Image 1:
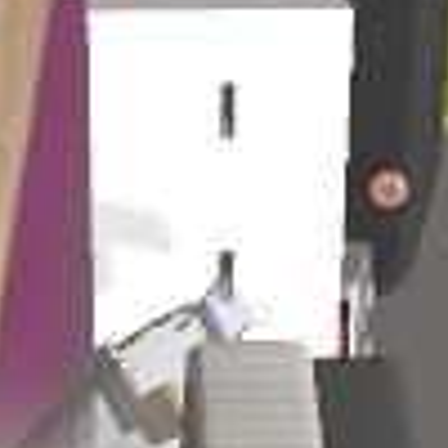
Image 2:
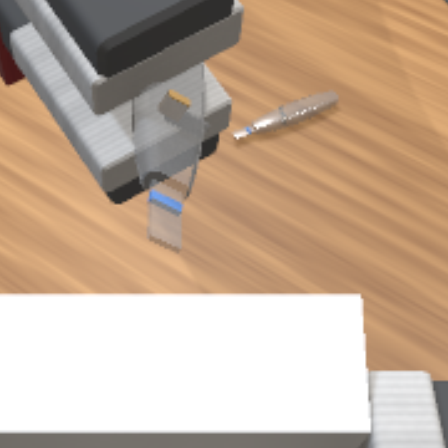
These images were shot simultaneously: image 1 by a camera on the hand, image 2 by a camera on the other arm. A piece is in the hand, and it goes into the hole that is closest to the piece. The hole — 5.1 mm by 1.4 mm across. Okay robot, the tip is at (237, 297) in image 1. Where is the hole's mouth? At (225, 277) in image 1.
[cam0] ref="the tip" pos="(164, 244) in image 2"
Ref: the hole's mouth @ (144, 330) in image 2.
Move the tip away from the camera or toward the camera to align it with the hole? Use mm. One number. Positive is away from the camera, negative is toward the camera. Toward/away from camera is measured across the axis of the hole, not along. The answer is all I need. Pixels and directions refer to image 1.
2.4
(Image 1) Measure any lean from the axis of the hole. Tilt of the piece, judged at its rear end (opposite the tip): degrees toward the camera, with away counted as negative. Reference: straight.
6.6°
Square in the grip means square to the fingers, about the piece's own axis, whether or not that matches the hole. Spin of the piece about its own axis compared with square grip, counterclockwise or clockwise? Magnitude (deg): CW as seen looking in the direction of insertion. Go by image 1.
Counterclockwise, 30.2°
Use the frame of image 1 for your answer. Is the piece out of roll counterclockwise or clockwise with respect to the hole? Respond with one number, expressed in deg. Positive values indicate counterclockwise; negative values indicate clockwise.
30.4
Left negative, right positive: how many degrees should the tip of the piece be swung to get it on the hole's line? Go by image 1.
-18.7°
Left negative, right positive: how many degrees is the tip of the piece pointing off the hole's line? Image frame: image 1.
18.7°
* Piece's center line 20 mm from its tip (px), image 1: (171, 384)
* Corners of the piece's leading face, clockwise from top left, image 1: (220, 276), (229, 271), (254, 318), (245, 323)
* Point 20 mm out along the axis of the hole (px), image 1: (247, 362)
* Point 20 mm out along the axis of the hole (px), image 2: (144, 187)
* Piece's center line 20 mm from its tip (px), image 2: (167, 146)
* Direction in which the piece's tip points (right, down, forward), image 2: [-0.02, 0.80, -0.60]
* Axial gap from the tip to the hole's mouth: 11.8 mm
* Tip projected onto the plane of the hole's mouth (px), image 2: (164, 330)
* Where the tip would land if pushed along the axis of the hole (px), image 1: (225, 251)
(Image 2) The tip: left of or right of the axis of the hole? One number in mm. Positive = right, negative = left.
2.5
